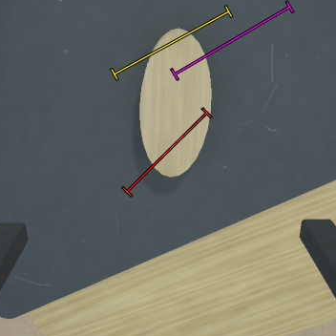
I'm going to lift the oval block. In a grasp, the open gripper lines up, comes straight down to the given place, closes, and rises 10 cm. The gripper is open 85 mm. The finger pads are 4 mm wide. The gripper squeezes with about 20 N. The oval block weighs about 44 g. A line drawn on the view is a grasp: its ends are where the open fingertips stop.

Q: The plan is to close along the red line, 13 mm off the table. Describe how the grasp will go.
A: A finger hits the oval block on the way in.
